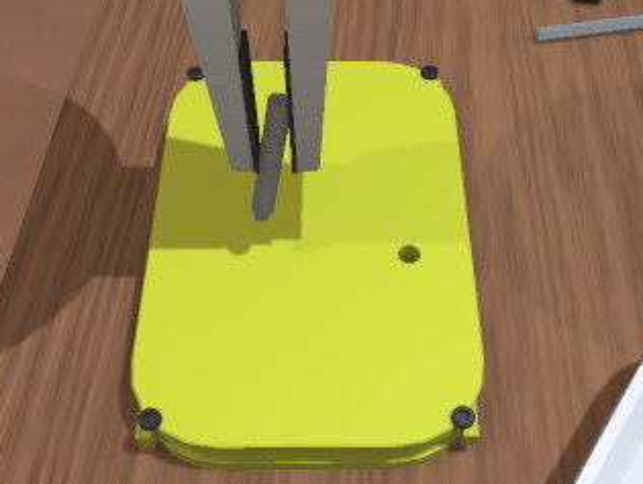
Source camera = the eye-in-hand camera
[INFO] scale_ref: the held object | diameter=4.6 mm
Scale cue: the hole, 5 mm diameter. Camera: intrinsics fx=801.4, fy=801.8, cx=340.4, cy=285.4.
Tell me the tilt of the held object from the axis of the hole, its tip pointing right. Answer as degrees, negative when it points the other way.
-11

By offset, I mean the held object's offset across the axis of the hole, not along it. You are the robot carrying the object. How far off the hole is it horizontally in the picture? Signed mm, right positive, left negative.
-31.4 mm

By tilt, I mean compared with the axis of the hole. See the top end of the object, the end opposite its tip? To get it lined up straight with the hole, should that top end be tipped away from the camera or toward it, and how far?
Toward the camera, 13 degrees.

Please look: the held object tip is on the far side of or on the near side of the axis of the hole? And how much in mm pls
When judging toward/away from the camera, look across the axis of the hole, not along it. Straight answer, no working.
far side, 0.4 mm

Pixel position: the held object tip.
[261, 218]

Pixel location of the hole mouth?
[409, 254]

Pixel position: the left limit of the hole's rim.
[397, 254]

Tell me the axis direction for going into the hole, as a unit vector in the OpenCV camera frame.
[0.00, 0.55, 0.84]

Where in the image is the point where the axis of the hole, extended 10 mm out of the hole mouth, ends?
[412, 226]

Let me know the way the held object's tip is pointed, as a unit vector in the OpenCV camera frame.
[-0.19, 0.71, 0.68]

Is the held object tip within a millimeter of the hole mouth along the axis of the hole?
no

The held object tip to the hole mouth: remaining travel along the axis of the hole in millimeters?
12.5 mm

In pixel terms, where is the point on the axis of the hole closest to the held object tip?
[413, 218]
